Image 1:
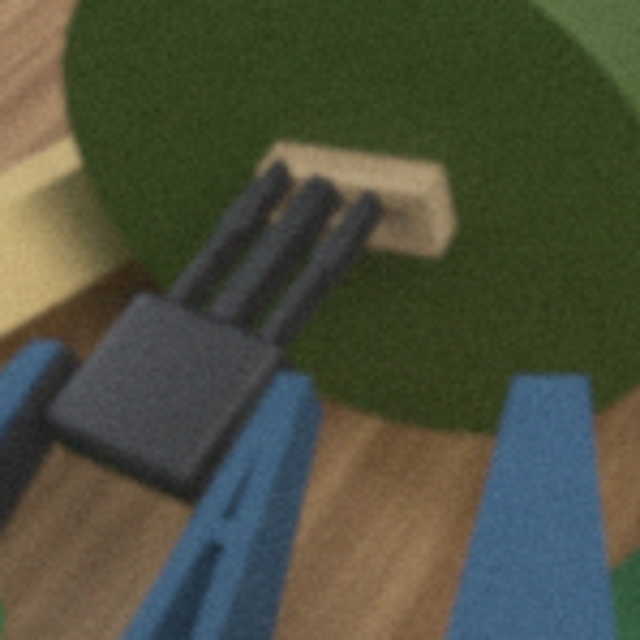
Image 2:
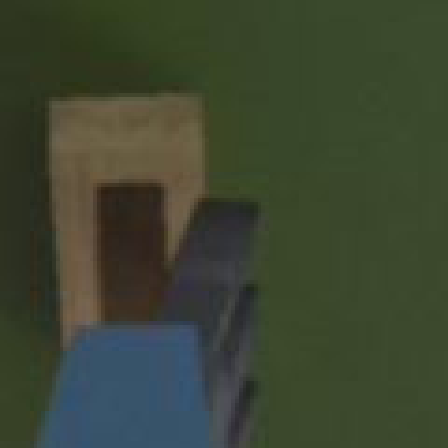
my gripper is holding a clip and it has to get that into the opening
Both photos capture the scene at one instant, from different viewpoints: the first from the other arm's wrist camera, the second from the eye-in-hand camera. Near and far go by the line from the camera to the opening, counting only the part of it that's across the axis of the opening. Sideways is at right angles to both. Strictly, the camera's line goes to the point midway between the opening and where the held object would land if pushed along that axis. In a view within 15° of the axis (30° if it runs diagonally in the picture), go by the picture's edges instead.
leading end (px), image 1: (330,185)
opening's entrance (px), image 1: (347,214)
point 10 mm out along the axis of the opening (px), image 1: (312,267)
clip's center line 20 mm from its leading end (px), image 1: (235,311)
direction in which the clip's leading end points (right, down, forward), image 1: [0.46, -0.75, 0.48]
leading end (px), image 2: (227,300)
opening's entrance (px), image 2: (133,283)
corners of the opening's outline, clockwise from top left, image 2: (90,183), (165,179), (173,378), (103,381)
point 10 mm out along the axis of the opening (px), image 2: (137,383)
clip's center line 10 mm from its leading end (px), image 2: (203,376)
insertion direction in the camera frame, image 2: [-0.07, -0.64, 0.76]
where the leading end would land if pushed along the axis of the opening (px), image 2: (226,280)
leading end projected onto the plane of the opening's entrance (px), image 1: (337,174)
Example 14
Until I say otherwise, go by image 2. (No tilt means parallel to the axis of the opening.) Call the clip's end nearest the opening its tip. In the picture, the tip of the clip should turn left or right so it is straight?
left
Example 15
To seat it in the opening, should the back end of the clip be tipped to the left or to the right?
right
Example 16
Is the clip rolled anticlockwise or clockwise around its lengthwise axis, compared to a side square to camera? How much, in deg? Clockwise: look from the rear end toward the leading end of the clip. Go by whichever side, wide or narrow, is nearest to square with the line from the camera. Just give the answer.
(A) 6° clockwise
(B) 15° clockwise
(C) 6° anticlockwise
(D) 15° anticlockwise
D
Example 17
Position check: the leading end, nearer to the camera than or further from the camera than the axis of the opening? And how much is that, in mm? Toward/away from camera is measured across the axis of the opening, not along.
0 mm
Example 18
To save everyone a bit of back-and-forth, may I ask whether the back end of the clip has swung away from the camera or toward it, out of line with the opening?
Toward
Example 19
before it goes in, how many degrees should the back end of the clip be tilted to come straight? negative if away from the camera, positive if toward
-12°
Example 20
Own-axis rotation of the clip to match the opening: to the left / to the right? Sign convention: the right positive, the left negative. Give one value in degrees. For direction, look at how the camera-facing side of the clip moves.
-1
